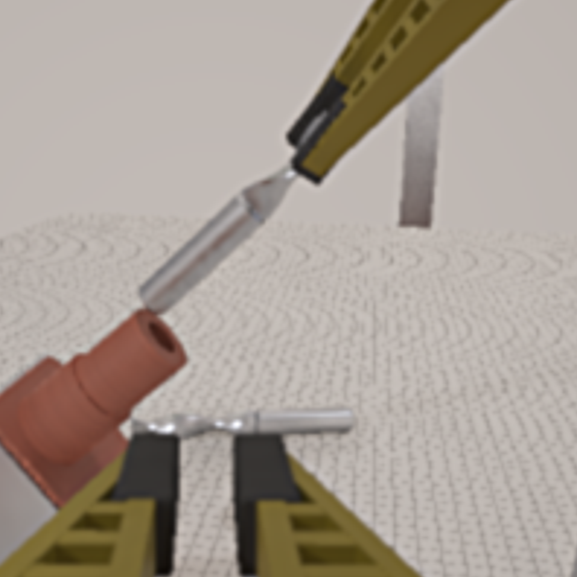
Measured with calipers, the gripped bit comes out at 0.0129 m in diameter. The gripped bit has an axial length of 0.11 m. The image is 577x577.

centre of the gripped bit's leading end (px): (150, 302)
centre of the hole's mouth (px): (162, 337)
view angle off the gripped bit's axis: 66.0 degrees
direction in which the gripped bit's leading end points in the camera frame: [-0.70, 0.62, 0.36]
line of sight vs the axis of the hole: 69.3 degrees
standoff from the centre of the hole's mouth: 4.1 mm
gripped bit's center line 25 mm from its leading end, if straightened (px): (204, 256)
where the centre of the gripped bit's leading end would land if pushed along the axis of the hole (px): (141, 310)
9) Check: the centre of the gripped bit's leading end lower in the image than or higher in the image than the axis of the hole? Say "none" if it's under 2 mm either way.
higher
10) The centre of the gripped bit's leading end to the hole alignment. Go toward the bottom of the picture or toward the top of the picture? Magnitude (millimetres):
11.5 mm down
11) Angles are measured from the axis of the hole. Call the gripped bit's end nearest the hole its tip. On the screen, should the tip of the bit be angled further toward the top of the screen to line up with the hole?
Yes
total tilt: 4.8 degrees
